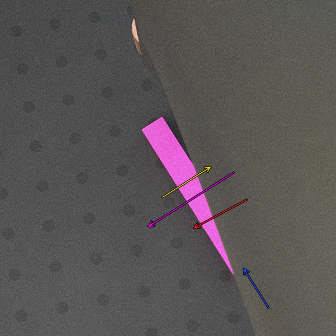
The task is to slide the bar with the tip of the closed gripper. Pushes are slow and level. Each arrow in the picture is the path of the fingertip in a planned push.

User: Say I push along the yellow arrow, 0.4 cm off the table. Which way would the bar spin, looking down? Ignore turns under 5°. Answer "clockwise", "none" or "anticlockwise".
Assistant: clockwise
